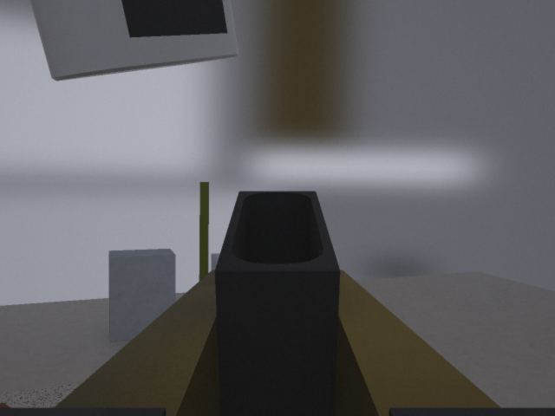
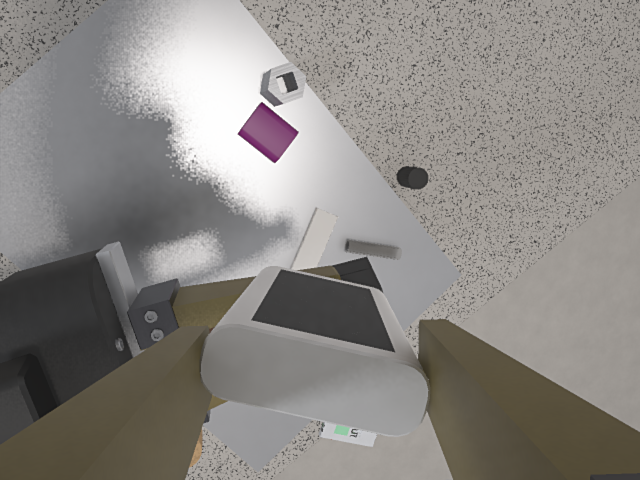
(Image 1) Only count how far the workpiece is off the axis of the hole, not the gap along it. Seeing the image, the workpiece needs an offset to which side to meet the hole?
The right
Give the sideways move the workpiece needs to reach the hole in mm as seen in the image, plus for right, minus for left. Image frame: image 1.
+23 mm
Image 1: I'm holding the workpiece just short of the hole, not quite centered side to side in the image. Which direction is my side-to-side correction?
Rightward.
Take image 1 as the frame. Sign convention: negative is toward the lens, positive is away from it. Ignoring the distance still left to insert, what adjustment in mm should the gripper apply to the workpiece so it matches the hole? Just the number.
-5
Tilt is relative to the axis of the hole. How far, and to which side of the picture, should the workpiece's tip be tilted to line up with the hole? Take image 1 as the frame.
8° to the left
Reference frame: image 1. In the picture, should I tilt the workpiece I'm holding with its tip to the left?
Yes
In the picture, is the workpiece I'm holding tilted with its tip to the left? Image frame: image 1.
No
